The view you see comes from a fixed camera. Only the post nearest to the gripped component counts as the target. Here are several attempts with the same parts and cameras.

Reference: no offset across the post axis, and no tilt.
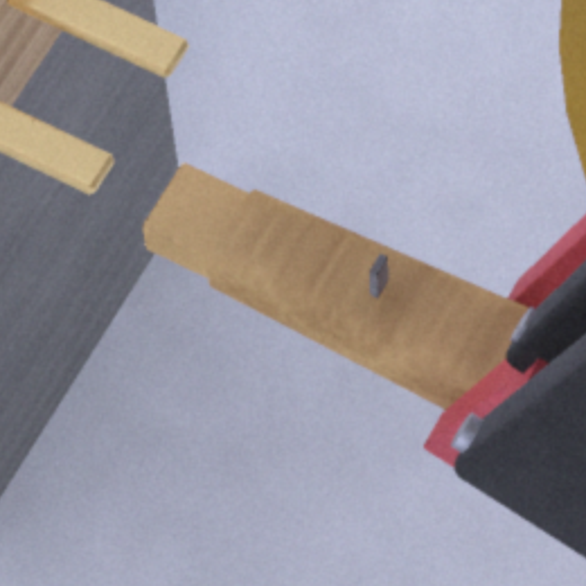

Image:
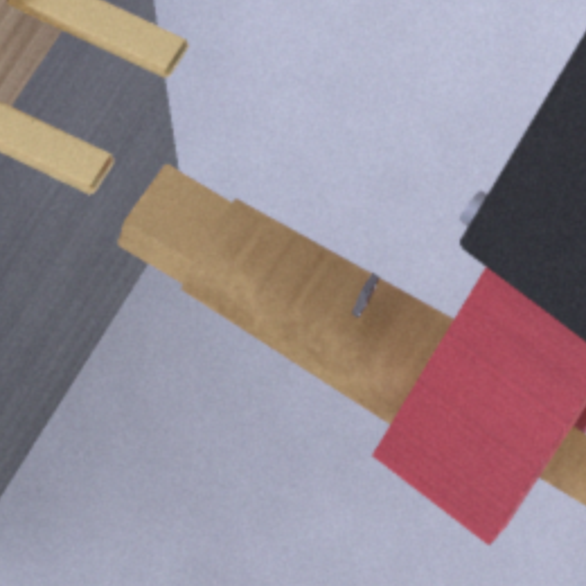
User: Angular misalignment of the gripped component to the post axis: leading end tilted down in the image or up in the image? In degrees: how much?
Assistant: Up, 5°
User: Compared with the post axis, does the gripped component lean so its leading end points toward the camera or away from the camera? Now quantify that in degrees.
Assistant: Toward, 9°
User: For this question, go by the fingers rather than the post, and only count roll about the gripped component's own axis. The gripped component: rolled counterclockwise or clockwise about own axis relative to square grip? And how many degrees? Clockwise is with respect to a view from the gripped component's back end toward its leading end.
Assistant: Counterclockwise, 24°
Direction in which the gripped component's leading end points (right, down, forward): [-0.86, -0.50, 0.09]

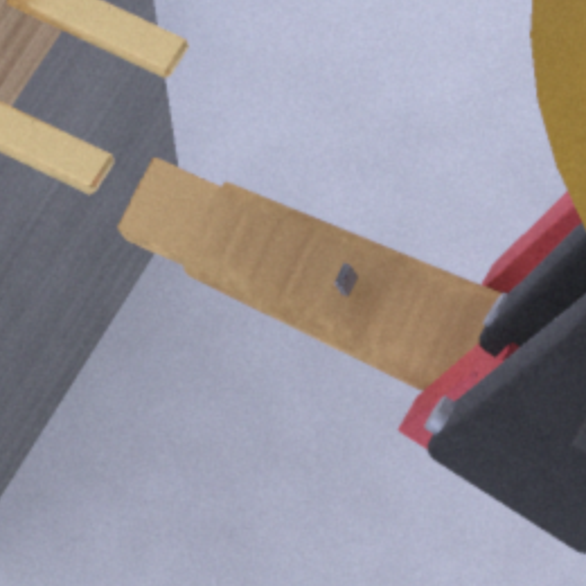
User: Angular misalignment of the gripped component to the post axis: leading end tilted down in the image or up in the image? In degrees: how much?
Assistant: Down, 1°
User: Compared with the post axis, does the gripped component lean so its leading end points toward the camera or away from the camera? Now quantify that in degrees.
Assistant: Toward, 1°
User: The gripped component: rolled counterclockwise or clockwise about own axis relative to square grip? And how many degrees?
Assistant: Counterclockwise, 14°
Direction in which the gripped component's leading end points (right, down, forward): [-0.90, -0.38, 0.20]
